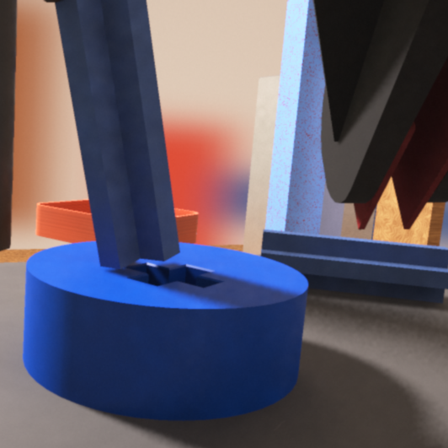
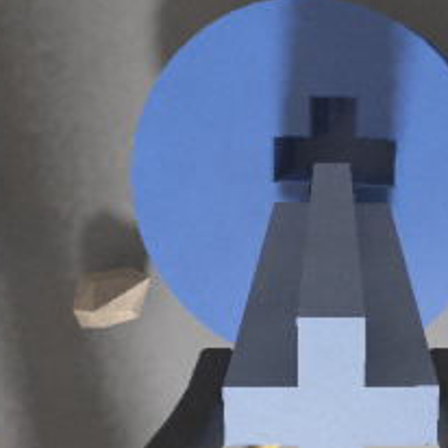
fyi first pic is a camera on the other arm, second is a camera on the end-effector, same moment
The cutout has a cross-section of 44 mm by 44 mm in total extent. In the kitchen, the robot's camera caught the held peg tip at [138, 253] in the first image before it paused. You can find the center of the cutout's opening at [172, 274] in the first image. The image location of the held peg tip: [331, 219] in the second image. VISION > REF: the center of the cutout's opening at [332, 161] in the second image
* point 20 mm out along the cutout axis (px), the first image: [176, 231]
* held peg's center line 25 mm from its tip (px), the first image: [130, 202]
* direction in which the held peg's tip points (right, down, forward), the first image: [0.13, 0.96, 0.25]
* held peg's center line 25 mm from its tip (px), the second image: [331, 240]
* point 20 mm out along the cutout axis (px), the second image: [320, 166]
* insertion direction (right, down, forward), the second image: [0.18, -0.21, 0.96]
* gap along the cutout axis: 6.4 mm
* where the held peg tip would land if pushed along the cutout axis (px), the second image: [335, 216]
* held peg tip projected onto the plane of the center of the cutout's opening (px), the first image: [137, 266]
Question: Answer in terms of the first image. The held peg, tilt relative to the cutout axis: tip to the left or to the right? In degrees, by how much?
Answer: 12 deg right
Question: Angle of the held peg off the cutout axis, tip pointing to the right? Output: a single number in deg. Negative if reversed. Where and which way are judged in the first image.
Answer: 12
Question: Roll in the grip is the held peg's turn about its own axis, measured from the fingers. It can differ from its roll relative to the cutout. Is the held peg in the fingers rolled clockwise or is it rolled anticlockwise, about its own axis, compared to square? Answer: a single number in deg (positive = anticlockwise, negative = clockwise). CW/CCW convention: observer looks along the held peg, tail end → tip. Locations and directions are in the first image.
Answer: 0
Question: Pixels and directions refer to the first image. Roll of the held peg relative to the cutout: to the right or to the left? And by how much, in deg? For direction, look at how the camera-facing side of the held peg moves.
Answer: 0 deg
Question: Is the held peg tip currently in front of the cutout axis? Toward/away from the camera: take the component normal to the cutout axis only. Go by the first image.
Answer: no
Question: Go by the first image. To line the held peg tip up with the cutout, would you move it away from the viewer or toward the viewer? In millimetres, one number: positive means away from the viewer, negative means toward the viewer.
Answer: -11.2
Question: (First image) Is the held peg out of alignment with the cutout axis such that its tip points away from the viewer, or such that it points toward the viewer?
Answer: away
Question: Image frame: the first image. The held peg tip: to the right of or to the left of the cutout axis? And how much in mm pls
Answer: 16.8 mm left
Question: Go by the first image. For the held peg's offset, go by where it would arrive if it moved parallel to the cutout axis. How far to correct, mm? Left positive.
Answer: -16.8 mm
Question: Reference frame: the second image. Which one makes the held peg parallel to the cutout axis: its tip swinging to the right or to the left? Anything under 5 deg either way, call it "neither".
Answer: right
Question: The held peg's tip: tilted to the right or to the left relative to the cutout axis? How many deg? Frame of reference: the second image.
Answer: 12 deg left
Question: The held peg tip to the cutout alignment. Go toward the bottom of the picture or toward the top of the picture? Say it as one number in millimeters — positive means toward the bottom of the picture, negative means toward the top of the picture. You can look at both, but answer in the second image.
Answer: -20.2
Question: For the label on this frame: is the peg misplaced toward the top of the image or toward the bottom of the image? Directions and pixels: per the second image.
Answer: Bottom
